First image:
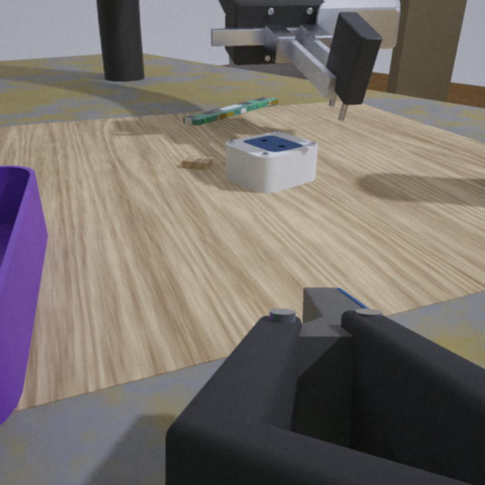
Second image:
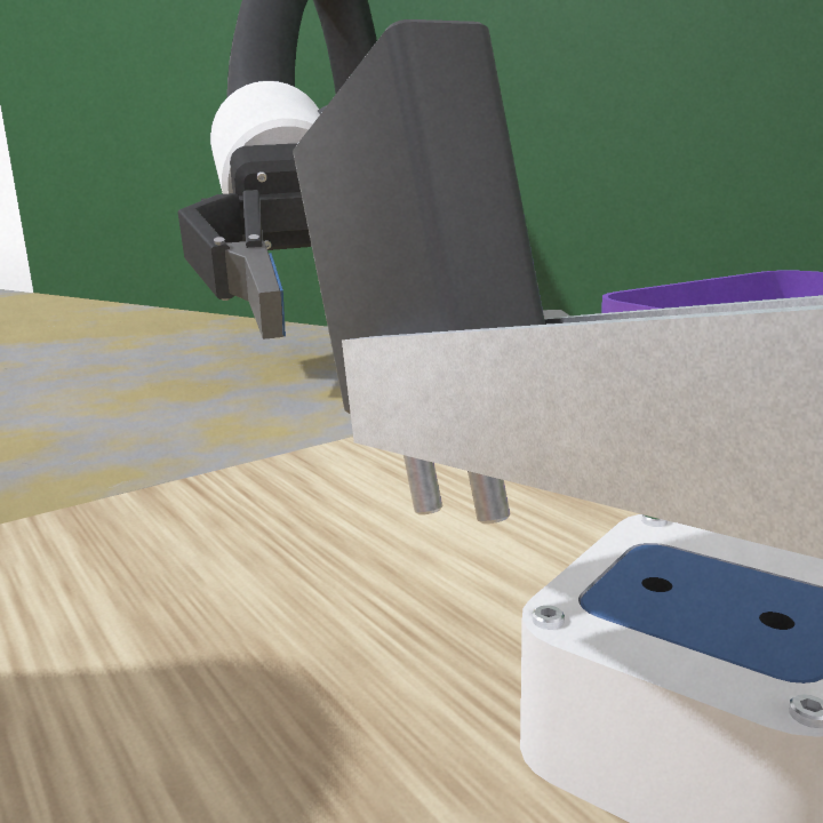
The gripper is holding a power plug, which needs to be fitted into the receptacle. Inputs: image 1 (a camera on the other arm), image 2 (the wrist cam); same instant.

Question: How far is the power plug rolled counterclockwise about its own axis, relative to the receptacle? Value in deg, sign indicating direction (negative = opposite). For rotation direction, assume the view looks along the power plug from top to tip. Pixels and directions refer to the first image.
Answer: -25
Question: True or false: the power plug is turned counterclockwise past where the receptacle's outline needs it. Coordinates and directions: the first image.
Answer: False
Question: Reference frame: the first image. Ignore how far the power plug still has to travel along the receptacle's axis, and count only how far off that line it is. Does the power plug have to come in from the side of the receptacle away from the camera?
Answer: Yes
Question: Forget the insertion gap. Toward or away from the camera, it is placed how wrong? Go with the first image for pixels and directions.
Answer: Too far away from the camera
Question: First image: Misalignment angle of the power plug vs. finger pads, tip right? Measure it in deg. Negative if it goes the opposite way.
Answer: -2
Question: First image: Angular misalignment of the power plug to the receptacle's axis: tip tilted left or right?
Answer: Left
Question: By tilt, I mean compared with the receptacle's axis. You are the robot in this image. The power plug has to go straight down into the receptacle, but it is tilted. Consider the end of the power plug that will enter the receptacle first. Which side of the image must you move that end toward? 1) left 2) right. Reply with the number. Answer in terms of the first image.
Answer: 2
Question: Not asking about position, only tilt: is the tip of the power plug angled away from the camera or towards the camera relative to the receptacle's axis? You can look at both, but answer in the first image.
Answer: Away
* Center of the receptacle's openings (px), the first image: (272, 143)
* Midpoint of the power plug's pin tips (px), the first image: (336, 112)
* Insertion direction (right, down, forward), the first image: [-0.01, 0.89, 0.46]
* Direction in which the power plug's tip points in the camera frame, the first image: [-0.10, 0.70, 0.70]
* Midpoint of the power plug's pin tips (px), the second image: (459, 516)
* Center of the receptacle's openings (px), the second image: (714, 601)
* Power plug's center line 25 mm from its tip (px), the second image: (424, 340)
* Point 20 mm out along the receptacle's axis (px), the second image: (725, 487)
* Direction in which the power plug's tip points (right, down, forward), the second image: [0.19, 0.98, 0.03]
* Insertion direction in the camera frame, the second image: [0.03, 0.95, 0.30]
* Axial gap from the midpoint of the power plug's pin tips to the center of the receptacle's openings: 22 mm
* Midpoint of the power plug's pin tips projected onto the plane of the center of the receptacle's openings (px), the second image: (461, 650)
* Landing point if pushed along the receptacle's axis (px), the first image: (333, 143)
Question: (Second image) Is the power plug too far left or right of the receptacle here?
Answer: left
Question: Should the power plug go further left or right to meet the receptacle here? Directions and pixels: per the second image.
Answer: right
